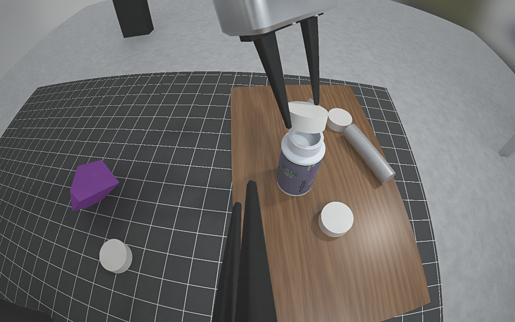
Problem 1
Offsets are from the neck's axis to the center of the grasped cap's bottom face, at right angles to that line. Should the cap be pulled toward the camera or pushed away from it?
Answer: pushed
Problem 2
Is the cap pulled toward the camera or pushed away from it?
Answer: pulled
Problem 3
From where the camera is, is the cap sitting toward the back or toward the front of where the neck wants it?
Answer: front
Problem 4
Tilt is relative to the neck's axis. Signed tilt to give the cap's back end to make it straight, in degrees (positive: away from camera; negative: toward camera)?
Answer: -21°
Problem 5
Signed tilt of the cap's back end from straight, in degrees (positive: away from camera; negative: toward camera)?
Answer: +21°
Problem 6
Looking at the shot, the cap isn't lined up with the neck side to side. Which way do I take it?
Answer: Right
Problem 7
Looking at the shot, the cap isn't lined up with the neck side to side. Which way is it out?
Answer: Left
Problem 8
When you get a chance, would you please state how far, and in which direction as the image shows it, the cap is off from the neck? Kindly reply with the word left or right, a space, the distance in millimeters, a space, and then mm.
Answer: left 5.2 mm
